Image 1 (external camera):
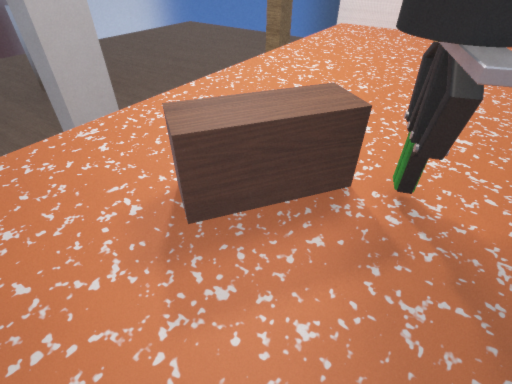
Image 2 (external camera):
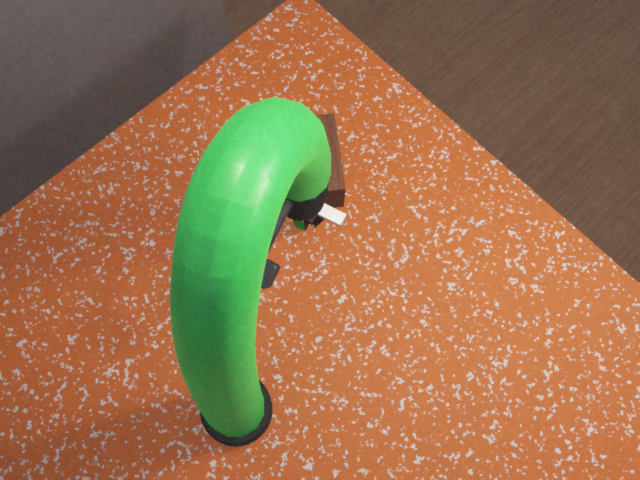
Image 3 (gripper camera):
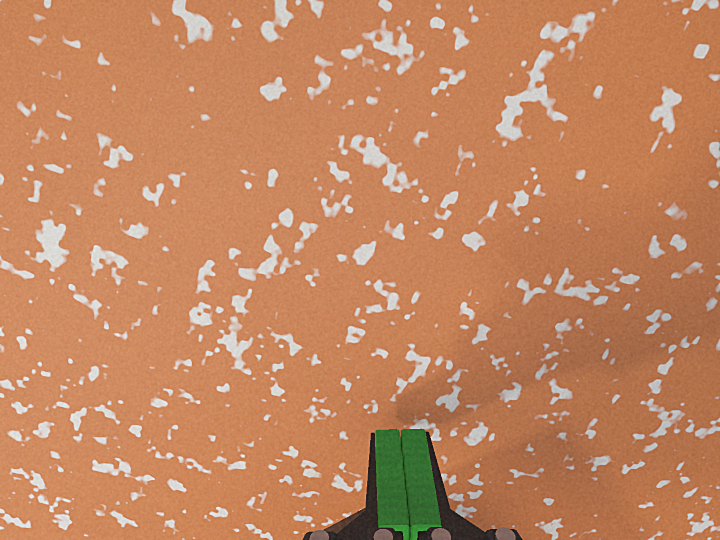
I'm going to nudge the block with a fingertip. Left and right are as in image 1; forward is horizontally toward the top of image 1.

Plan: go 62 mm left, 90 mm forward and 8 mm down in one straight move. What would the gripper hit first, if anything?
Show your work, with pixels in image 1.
Path of the gripper's tip: [402, 184] to [295, 132]
Height above the table: 10 mm to 1 mm
After 31 mm, a finger hits the block at [365, 130].
Answer: The block
